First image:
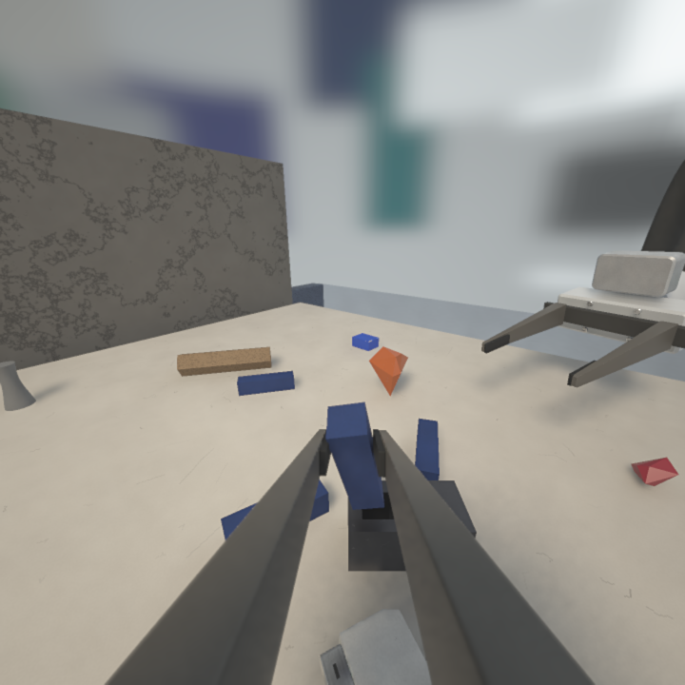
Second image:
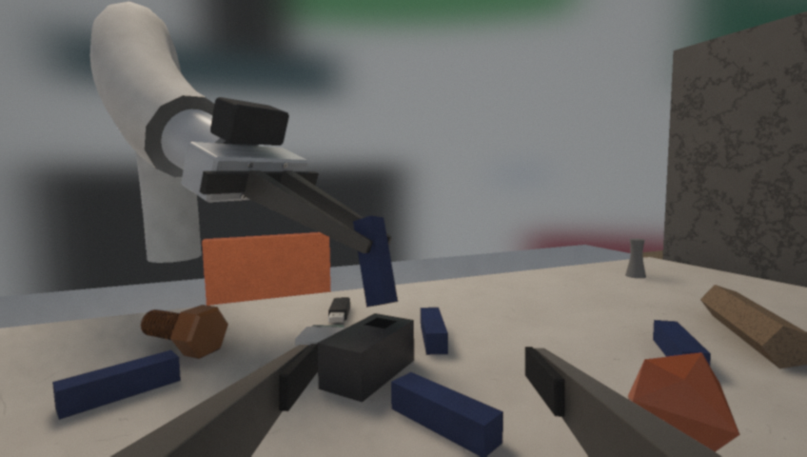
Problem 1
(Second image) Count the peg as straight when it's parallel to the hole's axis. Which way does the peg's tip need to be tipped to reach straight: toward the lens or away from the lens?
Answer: Away from the lens, by 18°.
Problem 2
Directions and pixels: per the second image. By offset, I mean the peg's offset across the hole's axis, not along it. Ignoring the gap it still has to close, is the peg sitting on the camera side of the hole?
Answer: No
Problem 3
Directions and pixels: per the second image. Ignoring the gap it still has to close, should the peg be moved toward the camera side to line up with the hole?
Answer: Yes
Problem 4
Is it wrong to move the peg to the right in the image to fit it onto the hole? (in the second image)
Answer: Yes
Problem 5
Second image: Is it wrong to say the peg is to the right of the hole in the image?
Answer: No
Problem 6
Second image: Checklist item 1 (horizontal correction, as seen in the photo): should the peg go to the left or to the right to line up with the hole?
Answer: Left
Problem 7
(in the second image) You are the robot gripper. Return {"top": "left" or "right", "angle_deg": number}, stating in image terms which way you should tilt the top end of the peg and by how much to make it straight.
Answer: {"top": "right", "angle_deg": 8}
